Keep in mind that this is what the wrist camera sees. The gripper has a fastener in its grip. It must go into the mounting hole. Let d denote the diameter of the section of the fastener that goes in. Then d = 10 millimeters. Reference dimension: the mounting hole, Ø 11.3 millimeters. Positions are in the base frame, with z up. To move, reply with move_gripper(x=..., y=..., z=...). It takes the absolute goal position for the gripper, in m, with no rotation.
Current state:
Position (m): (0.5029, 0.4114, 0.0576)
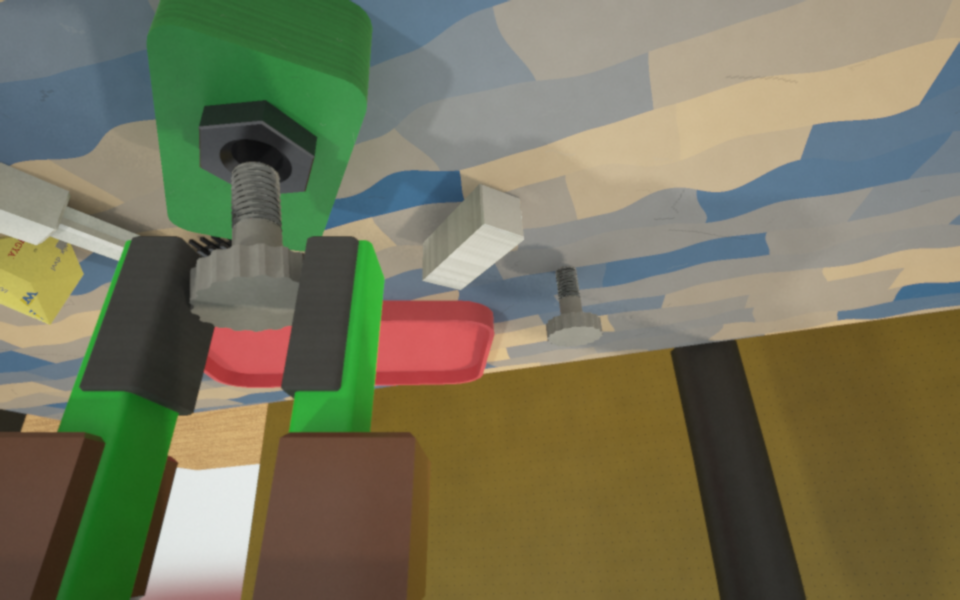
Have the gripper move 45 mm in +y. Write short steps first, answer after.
Now at (0.5029, 0.4114, 0.0576)
Move by (0.0000, 0.0450, 0.0000)
x: 0.5029 + 0.0000 = 0.5029
y: 0.4114 + 0.0450 = 0.4564
z: 0.0576 + 0.0000 = 0.0576
So: move_gripper(x=0.5029, y=0.4564, z=0.0576)
